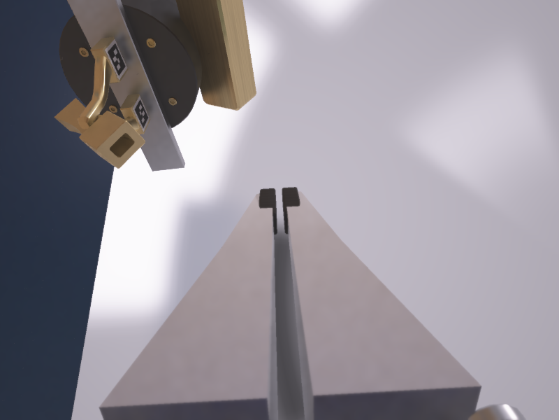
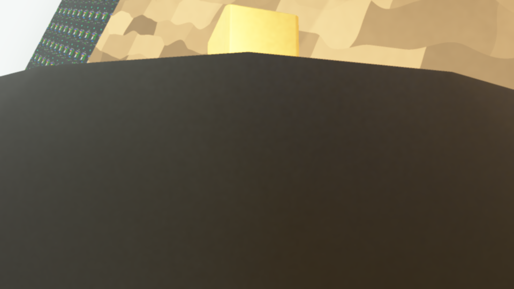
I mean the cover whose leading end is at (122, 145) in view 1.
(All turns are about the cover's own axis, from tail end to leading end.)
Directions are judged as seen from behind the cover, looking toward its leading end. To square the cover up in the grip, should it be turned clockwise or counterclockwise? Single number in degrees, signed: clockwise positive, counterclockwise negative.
-16
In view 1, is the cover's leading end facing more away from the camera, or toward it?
toward
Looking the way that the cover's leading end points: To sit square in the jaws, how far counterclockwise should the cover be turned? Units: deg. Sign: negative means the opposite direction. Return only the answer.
16
